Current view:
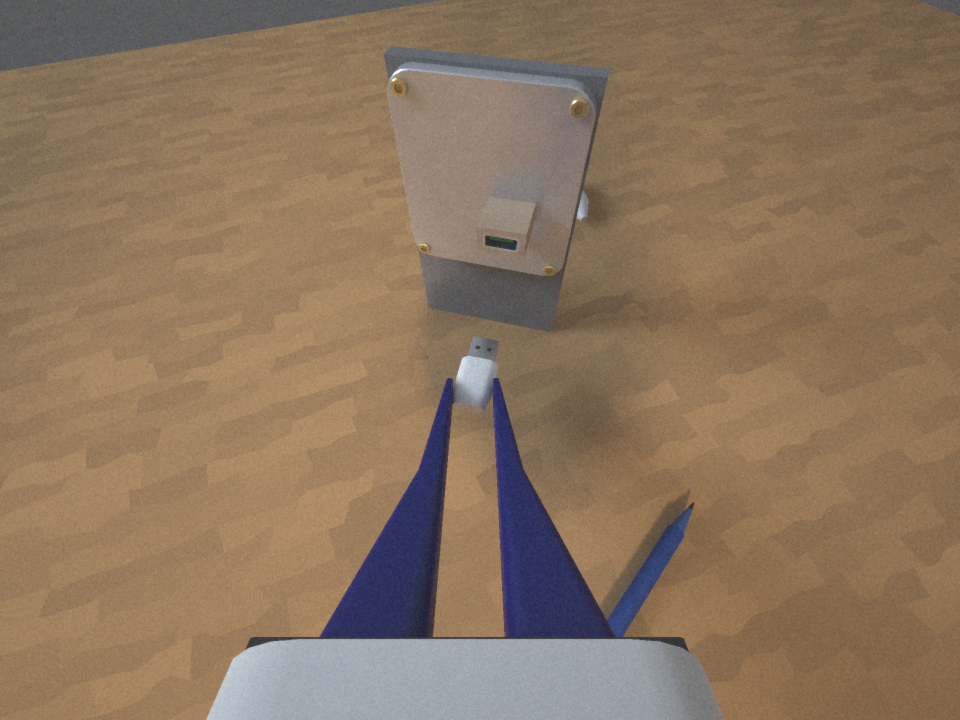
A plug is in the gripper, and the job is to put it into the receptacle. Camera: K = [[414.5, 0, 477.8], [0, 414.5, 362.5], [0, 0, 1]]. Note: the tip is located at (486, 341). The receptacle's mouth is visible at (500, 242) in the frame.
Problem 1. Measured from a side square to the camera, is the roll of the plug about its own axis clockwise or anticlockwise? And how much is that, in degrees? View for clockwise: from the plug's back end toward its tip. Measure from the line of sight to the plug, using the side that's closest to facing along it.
Anticlockwise, 8 degrees

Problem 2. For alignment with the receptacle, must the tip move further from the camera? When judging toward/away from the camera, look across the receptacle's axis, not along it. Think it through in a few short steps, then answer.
Tip at (486, 341), receptacle at (500, 242)
Gap along the axis ≈ 16.2 mm
Pushed straight in, it lands at (494, 314)
Its miss has a component of 69.0 px further from the camera
Scale that way ≈ 1.59 px/mm
Offset = 69.0 / 1.59 = 43.4 mm
Answer: No

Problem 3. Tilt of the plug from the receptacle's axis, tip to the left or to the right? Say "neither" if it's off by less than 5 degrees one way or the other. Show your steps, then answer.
Tip at (486, 341)
30 mm back along its center line: (470, 398)
If it were straight, that would be at (468, 397)
The difference has a component of 2.1 px to the right
At about 2.38 px/mm, that's 2.1 / 2.38 = 0.9 mm
Its back end leans asin(0.9 / 30) = 2° that way, so its tip points to the left
Answer: neither

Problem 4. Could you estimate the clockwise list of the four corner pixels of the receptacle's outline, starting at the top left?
(485, 235), (517, 240), (516, 250), (485, 245)

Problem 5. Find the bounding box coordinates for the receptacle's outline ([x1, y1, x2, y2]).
[485, 235, 517, 250]

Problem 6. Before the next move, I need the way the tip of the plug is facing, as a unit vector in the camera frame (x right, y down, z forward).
[0.23, -0.83, 0.51]

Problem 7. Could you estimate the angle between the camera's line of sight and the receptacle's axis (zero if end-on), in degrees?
43 degrees

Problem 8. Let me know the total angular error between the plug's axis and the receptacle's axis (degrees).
2 degrees
